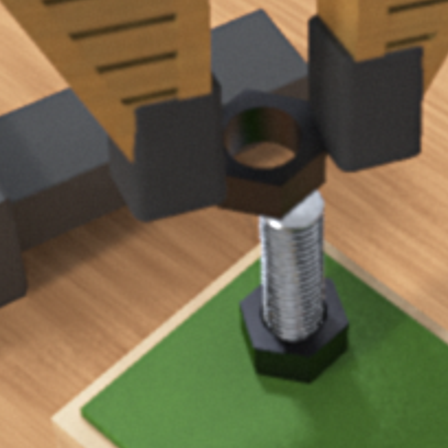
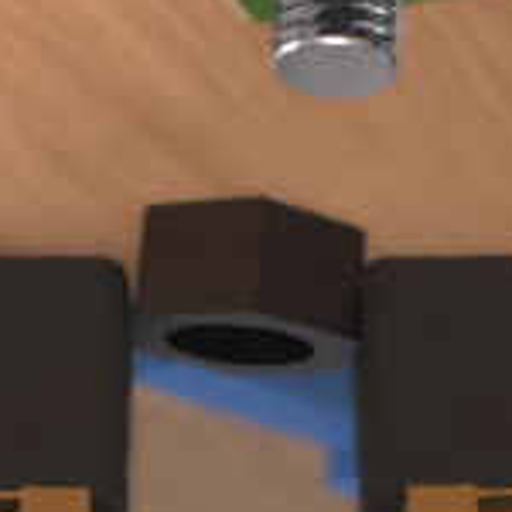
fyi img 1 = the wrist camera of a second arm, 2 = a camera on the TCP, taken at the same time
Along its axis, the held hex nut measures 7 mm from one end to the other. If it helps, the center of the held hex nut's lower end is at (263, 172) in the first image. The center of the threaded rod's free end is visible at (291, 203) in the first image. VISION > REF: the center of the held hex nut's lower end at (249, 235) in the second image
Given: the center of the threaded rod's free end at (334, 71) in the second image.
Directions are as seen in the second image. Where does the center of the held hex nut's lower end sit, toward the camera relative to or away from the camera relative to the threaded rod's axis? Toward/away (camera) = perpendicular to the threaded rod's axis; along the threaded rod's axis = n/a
away
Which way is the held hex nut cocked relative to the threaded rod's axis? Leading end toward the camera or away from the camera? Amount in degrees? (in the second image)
toward, 3 deg
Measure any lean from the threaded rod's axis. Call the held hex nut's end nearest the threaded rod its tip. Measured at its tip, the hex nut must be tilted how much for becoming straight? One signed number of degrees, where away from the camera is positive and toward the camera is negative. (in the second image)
+3°
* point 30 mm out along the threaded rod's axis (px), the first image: (288, 34)
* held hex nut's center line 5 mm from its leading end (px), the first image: (263, 146)
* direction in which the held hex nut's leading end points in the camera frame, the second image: [0.10, -0.92, 0.38]
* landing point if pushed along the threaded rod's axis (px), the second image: (264, 81)
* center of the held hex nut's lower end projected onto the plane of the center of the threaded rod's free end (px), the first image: (265, 226)
